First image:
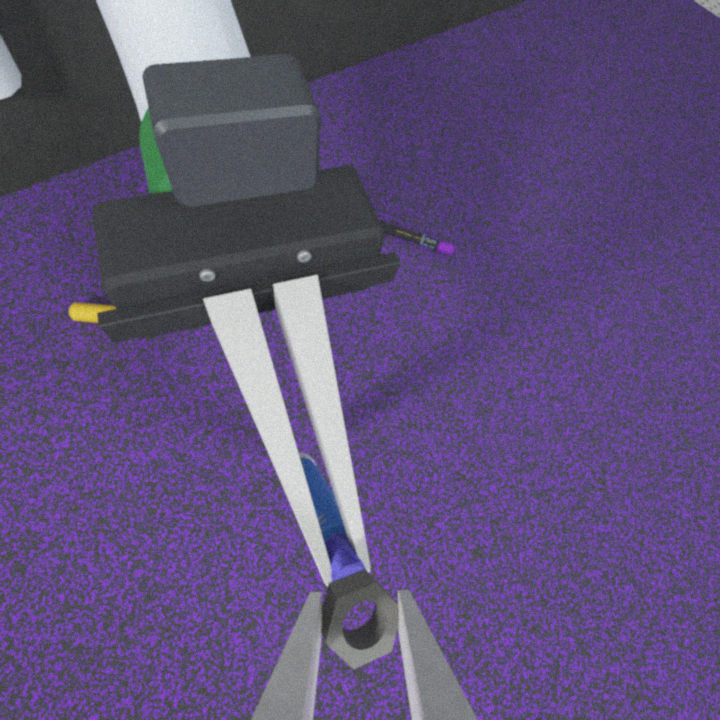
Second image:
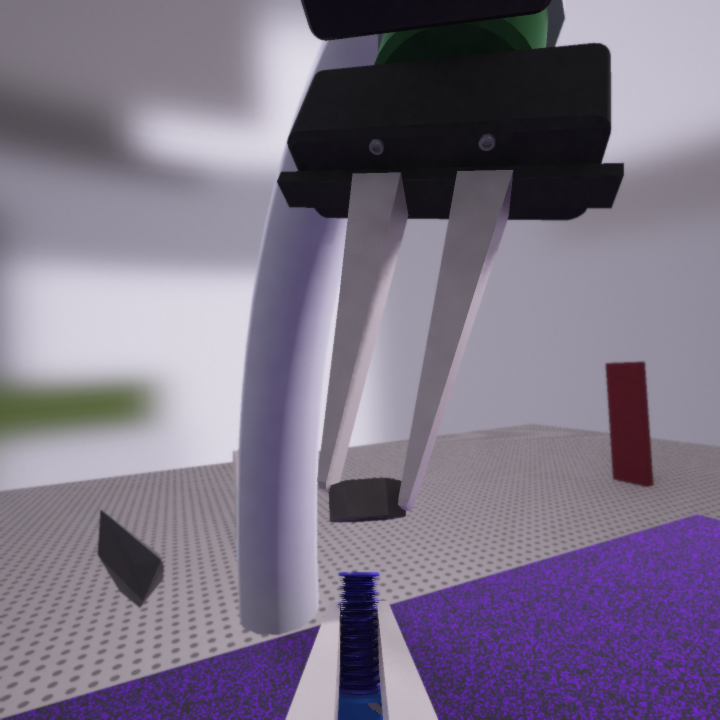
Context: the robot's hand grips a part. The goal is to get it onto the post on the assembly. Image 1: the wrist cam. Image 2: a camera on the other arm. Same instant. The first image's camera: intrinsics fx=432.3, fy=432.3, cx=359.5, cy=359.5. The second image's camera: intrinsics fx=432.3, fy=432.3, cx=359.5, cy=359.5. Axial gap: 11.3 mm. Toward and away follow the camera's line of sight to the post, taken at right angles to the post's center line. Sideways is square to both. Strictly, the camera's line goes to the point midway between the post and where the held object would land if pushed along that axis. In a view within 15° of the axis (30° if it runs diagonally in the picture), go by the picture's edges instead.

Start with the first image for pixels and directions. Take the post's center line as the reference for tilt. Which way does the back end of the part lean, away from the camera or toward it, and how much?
Toward the camera, 2 degrees.
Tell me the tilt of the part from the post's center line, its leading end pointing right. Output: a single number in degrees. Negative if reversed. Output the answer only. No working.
-4
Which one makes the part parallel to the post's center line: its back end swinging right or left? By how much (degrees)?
4° left
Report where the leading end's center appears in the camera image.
(354, 607)
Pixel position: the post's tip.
(352, 582)
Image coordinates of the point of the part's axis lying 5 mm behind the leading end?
(360, 617)
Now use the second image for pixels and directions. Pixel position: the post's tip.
(358, 572)
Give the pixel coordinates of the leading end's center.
(368, 519)
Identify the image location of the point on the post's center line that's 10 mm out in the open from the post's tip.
(358, 525)
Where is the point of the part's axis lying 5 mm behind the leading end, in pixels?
(366, 498)
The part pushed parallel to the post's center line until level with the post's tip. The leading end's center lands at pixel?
(368, 572)
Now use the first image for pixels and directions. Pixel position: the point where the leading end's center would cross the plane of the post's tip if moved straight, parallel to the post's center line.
(344, 583)
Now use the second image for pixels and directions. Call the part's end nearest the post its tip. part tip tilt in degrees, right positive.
4
